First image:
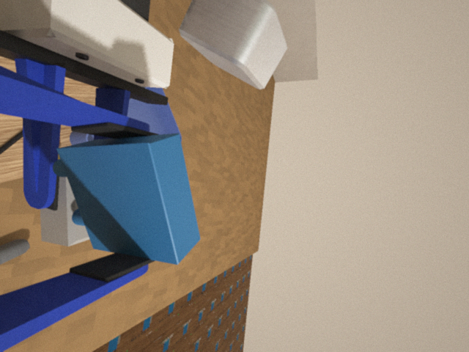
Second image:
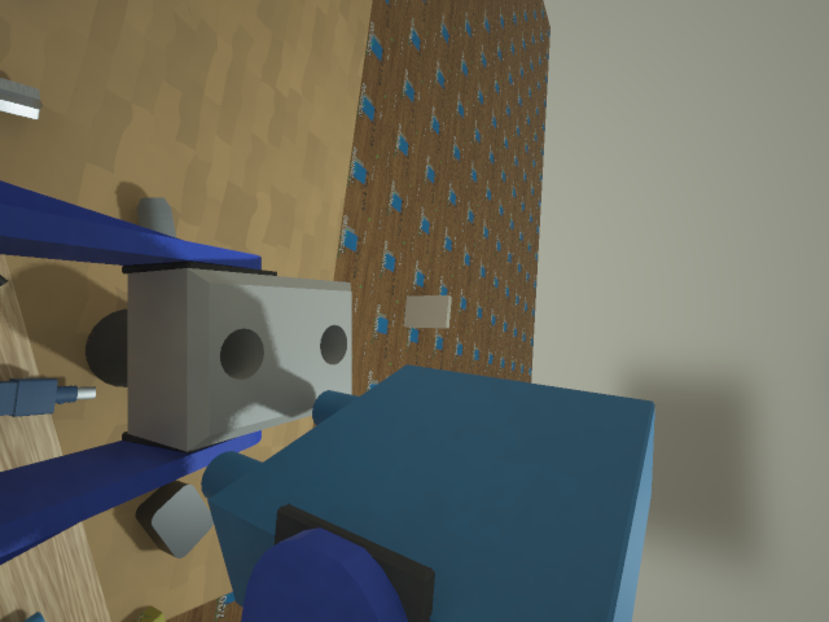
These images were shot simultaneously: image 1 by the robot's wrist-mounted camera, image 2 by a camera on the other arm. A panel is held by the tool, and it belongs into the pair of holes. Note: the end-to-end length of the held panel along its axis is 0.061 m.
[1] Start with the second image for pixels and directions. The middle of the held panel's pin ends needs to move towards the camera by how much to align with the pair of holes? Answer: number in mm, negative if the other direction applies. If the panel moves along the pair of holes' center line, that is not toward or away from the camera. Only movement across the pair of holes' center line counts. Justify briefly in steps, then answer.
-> The second image: tip at (279, 437), pair of holes at (294, 348)
The first image: tip at (71, 193), pair of holes at (99, 199)
Let g be the gap along the axis, d the offset away from the second image's camera, and s the offset downward in the second image
s ≈ 17.5 mm
In the second image it looks -1.1 mm out along the axis: 0.68 g + 0.72 d - 0.1 s = -1.1
In the first image it looks -1.7 mm across the axis (down is positive): 1.0 d - 0.03 s = -1.7
Solving: g = 2.2 mm, d = -1.2 mm
So: -1.2
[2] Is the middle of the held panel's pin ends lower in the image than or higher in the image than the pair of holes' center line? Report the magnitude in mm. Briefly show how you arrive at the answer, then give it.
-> Tip at (279, 437), pair of holes at (294, 348)
Gap along the axis ≈ 2.2 mm
Pushed straight in, it lands at (271, 436)
Its miss has a component of 89.6 px down in the image
Scale that way ≈ 5.12 px/mm
Offset = 89.6 / 5.12 = 17.5 mm
So: 17.5 mm lower
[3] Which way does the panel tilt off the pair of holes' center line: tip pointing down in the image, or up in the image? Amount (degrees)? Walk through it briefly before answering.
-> Tip at (279, 437)
50 mm back along its center line: (537, 523)
If it were straight, that would be at (542, 497)
The difference has a component of 25.3 px down in the image
At about 8.31 px/mm, that's 25.3 / 8.31 = 3.0 mm
Its rear end leans asin(3.0 / 50) = 3° that way, so its tip points up in the image
So: 3° up
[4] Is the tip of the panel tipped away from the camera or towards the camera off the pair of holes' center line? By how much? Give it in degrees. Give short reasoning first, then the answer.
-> Tip at (279, 437)
50 mm back along its center line: (537, 523)
If it were straight, that would be at (542, 497)
The difference has a component of 2.2 px towards the camera
At about 2.2 px/mm, that's 2.2 / 2.2 = 1.0 mm
Its rear end leans asin(1.0 / 50) = 1° that way, so its tip points away from the camera
So: 1° away
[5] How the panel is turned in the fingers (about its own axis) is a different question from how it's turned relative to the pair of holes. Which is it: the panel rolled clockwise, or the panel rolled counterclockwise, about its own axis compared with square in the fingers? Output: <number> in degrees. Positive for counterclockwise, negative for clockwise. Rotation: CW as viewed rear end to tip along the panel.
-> 20
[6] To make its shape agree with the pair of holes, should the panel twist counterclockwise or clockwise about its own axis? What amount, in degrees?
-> 16° clockwise
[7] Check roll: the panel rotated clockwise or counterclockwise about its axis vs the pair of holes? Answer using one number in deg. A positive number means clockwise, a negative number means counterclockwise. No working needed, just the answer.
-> -16
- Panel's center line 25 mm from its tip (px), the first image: (108, 195)
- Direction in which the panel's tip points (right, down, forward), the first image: [-0.92, -0.01, 0.40]
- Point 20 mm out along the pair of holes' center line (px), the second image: (371, 354)
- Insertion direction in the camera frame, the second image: [-0.85, 0.00, 0.52]
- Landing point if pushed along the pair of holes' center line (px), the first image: (67, 192)
